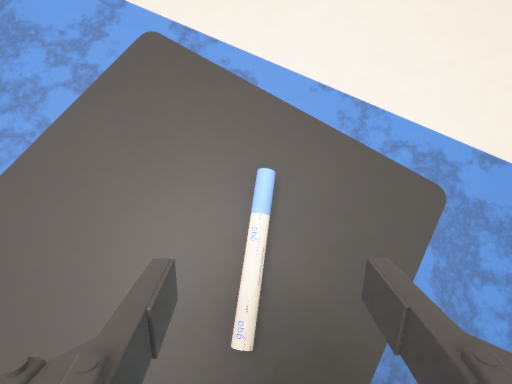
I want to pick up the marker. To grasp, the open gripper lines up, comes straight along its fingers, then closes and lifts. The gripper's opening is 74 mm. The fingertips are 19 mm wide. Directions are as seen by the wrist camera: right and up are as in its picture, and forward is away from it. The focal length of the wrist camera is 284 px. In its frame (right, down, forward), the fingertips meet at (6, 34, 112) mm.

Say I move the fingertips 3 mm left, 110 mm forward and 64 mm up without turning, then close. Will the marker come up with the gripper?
No.

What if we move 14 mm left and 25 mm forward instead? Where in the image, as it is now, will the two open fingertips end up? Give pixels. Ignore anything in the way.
(161, 263) and (315, 262)

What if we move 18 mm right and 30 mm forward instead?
(229, 261) and (377, 260)
